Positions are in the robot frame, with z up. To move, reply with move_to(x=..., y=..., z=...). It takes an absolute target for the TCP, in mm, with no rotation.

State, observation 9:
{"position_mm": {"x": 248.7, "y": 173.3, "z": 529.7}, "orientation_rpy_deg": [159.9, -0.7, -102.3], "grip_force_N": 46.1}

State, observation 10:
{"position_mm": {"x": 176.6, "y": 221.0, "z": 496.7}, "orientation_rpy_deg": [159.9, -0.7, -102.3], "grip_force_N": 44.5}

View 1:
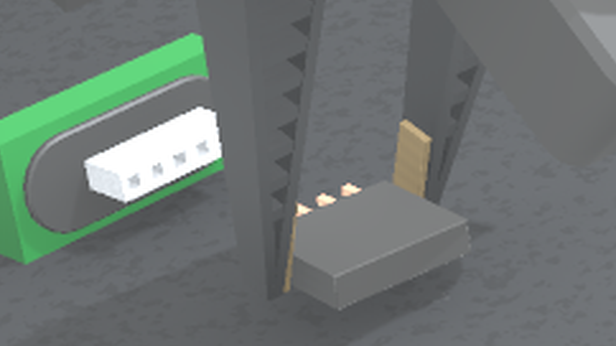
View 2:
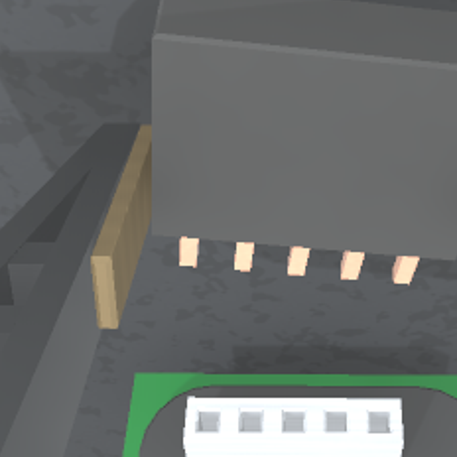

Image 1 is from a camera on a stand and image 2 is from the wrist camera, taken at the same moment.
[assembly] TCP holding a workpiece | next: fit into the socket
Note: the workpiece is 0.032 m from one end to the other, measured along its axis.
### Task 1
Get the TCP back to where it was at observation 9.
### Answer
move_to(x=248.7, y=173.3, z=529.7)

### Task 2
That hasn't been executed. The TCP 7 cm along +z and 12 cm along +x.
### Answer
move_to(x=296.6, y=221.0, z=566.7)
